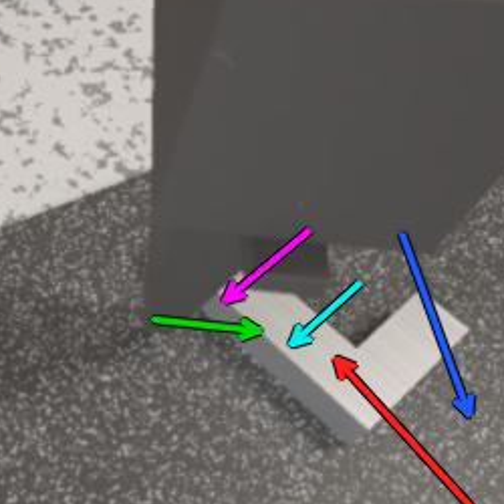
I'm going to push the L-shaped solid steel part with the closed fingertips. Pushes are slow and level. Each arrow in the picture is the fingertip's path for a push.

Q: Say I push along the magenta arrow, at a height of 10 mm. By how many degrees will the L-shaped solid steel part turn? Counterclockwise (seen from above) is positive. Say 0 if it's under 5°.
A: 25
